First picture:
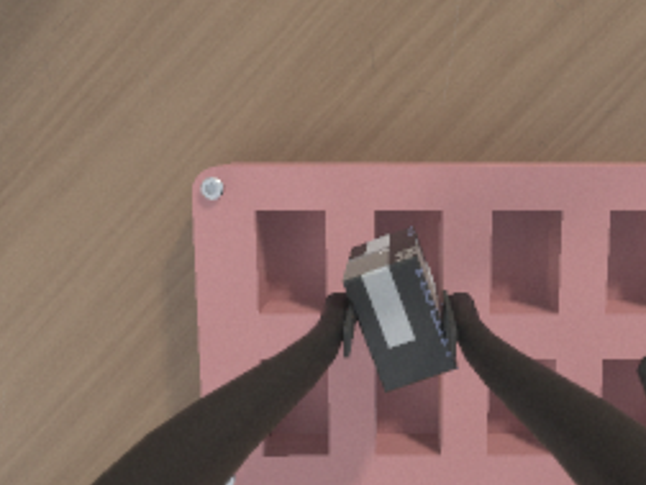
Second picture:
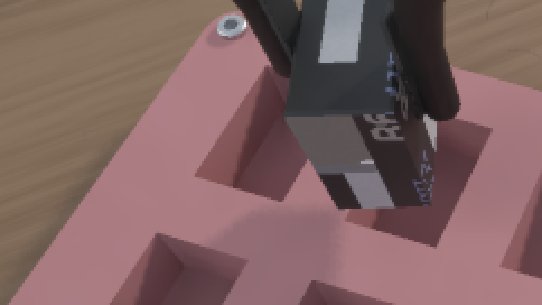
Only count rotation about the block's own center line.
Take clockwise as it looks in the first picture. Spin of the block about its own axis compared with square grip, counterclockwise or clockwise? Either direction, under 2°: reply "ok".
counterclockwise

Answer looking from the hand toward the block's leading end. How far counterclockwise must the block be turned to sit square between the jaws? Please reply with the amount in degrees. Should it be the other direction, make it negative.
-19.8

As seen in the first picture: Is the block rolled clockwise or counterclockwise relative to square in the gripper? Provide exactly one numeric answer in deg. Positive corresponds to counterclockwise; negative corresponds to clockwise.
19.8

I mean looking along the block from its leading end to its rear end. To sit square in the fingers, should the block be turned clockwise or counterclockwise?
counterclockwise
